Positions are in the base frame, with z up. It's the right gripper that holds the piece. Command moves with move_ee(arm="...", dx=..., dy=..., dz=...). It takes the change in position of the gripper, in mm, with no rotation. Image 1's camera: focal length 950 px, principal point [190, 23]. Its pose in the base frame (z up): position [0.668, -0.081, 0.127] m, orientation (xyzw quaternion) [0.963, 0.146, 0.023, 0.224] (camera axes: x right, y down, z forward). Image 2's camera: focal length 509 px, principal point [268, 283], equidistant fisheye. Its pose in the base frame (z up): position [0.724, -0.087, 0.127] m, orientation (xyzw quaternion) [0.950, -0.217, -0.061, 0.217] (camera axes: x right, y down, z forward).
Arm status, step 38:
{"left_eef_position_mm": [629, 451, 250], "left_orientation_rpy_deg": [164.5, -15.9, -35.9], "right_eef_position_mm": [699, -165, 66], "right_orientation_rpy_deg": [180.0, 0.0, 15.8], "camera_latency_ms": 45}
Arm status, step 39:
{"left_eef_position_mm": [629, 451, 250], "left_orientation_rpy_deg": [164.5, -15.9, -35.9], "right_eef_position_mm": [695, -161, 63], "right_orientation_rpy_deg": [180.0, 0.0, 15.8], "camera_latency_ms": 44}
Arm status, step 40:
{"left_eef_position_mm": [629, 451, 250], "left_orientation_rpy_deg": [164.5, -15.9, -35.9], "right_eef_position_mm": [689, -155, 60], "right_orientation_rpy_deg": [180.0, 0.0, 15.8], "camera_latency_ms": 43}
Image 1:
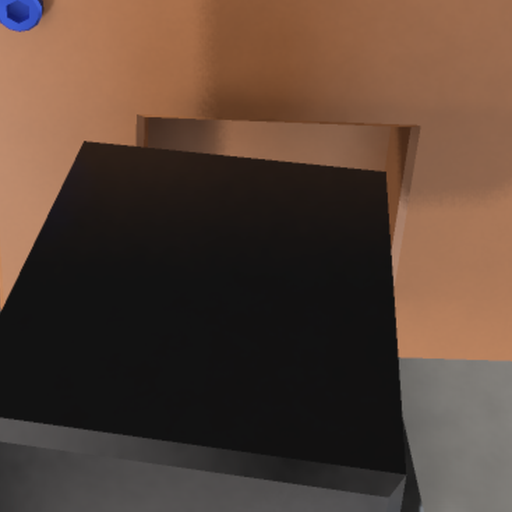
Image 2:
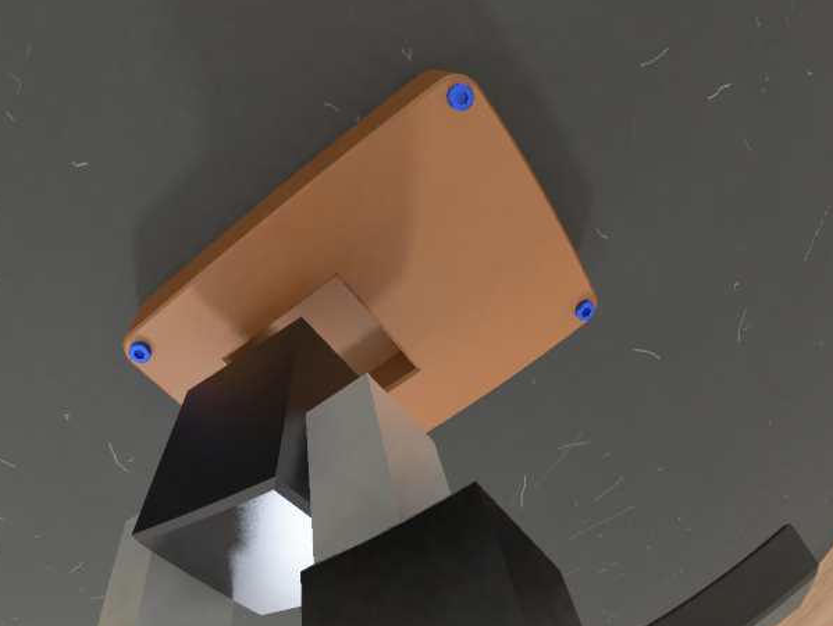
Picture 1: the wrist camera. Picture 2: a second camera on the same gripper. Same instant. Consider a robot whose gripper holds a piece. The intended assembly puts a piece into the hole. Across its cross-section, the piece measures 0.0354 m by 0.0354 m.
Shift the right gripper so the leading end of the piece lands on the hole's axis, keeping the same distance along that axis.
move_ee(arm="right", dx=8, dy=-4, dz=0)

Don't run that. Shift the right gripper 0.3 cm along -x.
move_ee(arm="right", dx=-3, dy=0, dz=0)
